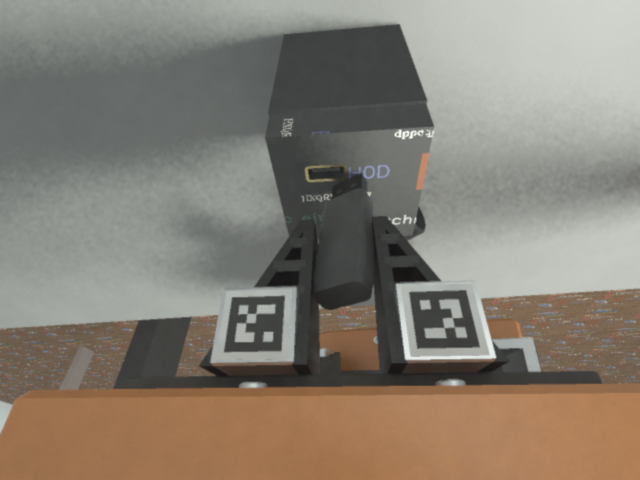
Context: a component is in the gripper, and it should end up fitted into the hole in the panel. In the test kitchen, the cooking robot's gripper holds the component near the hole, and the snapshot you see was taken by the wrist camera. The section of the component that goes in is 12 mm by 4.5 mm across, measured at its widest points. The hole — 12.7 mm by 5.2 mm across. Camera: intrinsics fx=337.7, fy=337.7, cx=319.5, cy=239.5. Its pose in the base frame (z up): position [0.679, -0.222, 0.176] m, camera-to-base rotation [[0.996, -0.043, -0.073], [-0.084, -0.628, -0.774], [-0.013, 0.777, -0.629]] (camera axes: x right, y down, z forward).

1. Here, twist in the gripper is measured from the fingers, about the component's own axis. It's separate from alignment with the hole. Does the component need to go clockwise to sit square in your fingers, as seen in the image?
Yes
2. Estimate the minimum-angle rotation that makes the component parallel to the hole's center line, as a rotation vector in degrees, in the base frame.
[8, 5, 0]
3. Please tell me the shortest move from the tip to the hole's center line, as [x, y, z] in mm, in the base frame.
[-8.2, 5.0, 0.0]
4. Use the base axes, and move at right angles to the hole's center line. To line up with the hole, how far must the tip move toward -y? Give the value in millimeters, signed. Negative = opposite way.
-5.0
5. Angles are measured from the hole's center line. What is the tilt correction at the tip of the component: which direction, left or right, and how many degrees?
Left, 5°
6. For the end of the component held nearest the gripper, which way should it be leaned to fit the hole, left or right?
right
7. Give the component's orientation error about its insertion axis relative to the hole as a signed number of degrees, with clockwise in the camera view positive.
-27°
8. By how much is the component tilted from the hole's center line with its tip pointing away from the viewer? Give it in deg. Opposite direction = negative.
8
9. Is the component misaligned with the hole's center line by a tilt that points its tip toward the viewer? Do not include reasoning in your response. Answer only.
No
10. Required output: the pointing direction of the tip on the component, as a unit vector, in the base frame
[0.08, -0.14, -0.99]
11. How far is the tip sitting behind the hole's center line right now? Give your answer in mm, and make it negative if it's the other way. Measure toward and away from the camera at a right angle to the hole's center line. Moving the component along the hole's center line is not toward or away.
4.9
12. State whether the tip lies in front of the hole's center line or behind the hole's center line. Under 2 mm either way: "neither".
Behind
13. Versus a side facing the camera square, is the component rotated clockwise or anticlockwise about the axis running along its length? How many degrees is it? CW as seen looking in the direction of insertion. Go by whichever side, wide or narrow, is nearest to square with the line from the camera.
31° anticlockwise
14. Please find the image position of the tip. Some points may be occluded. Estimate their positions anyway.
[349, 183]
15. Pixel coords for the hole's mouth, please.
[326, 173]
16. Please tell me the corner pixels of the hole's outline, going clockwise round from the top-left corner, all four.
[307, 168], [344, 166], [344, 178], [309, 180]
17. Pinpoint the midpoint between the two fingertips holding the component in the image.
[343, 229]
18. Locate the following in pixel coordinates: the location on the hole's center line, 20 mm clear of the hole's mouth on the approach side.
[326, 215]
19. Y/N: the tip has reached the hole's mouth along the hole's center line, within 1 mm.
Yes
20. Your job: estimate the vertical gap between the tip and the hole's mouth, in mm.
0.5
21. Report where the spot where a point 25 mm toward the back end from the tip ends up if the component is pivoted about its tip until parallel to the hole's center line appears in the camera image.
[353, 237]
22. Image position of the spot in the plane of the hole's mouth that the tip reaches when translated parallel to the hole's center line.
[349, 182]
